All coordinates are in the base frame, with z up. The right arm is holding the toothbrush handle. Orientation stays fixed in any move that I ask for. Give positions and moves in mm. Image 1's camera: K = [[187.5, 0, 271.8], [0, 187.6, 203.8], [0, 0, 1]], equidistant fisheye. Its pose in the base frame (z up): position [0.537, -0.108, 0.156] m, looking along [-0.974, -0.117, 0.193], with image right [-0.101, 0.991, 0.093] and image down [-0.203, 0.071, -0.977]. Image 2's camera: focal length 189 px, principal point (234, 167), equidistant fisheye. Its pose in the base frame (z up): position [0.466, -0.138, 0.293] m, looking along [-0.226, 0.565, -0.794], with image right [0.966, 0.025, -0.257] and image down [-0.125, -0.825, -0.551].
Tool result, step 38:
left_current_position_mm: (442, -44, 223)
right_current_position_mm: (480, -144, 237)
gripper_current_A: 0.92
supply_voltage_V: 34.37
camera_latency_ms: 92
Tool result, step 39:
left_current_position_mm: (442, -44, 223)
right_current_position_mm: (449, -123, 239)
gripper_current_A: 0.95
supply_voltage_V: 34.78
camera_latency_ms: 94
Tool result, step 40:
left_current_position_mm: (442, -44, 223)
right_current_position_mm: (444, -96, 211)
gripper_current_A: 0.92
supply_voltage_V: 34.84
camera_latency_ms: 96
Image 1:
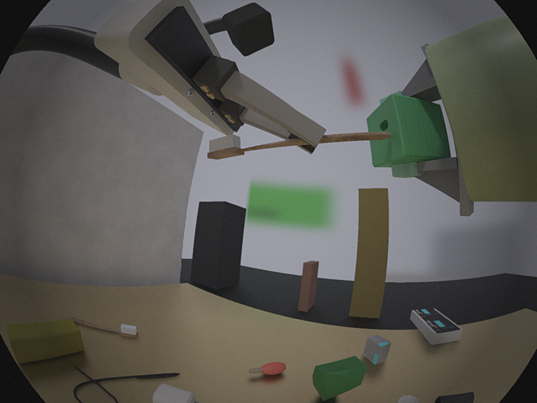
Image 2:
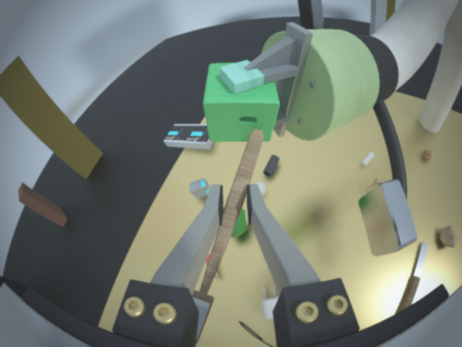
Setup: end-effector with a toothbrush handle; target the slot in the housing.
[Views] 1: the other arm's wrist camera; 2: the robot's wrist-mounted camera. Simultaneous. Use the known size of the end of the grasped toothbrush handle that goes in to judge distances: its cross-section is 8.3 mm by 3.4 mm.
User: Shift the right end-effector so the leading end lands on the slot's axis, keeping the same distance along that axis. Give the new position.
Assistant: (440, -97, 221)
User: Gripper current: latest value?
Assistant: 0.92 A
